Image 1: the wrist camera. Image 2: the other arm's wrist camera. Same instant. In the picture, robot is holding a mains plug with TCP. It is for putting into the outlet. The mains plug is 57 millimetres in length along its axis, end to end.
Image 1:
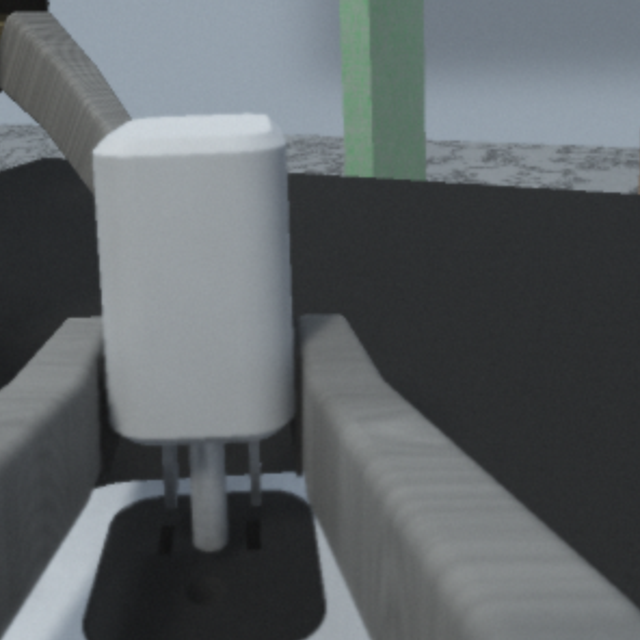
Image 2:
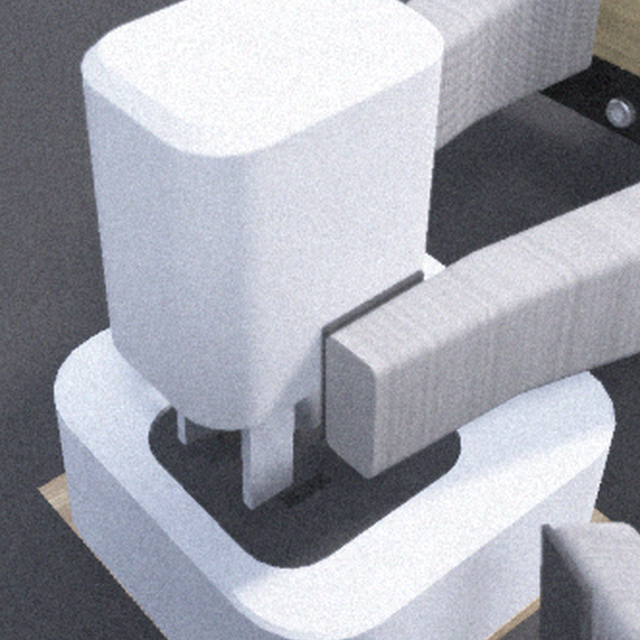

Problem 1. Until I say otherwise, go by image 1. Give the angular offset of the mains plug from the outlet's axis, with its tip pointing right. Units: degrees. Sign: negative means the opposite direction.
-1
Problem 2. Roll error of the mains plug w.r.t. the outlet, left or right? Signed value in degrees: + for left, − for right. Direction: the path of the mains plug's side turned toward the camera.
0
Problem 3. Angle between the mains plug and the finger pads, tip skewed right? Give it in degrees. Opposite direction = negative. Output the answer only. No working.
2
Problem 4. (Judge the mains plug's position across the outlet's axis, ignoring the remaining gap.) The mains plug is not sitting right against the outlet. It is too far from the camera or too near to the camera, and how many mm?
Too far from the camera, by 5.4 mm.
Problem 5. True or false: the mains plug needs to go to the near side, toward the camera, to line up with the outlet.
True
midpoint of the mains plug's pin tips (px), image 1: (212, 517)
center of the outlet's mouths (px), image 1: (208, 560)
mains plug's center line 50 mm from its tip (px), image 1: (196, 176)
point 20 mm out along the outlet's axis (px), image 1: (199, 423)
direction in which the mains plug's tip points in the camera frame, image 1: [0.04, 0.99, 0.12]
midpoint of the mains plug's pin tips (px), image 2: (267, 441)
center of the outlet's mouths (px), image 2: (304, 437)
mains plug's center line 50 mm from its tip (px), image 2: (264, 99)
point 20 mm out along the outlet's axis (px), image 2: (308, 323)
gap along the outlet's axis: 2.8 mm
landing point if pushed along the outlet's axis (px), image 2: (267, 456)
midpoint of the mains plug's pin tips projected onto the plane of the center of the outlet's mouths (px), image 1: (214, 535)
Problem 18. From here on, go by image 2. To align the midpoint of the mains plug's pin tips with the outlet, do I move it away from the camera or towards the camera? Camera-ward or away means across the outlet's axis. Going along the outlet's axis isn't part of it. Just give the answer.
away
